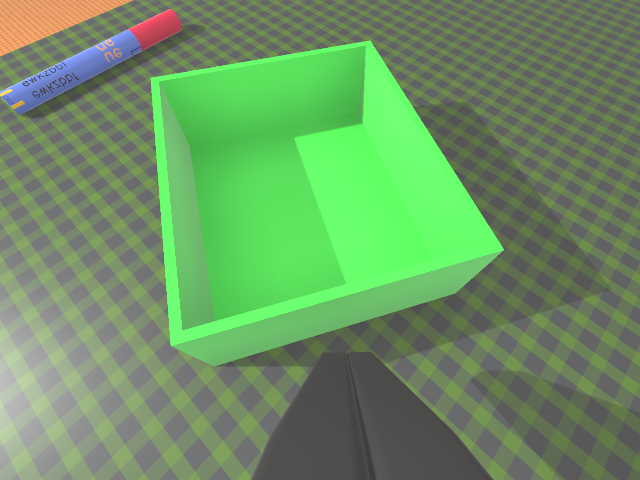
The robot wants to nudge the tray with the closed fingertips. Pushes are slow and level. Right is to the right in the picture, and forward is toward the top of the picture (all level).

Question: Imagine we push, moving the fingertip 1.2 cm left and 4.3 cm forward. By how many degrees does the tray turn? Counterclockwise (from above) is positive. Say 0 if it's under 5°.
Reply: 0

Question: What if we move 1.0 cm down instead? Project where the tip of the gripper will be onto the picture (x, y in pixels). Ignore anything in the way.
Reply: (344, 361)

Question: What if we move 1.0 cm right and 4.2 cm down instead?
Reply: (361, 372)
